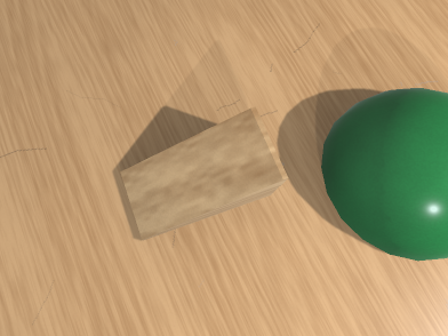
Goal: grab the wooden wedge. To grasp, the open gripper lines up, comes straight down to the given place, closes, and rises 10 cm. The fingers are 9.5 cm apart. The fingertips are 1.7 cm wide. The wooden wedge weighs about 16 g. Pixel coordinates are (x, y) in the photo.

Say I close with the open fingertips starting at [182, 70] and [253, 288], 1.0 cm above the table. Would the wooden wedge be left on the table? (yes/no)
no
